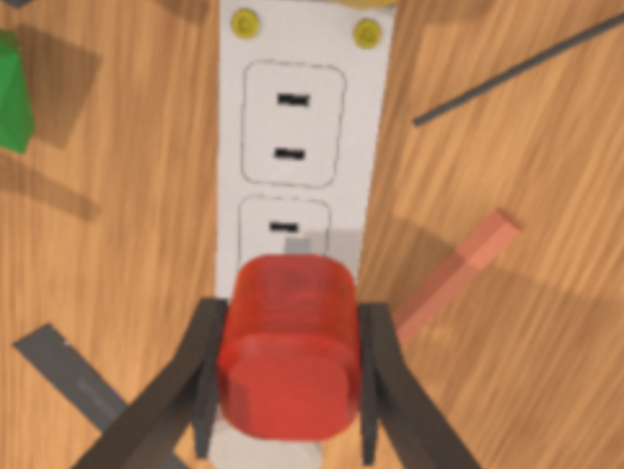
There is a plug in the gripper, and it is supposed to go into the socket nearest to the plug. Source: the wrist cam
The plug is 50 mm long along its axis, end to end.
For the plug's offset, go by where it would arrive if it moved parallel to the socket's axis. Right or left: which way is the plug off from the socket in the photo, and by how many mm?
Right, 4.0 mm

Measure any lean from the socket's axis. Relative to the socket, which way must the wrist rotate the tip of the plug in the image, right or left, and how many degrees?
Left, 2 degrees

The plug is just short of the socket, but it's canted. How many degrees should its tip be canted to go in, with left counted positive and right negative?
+2°

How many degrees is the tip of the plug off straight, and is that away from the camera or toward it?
4°, toward the camera

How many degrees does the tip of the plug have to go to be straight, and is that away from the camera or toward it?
4°, away from the camera
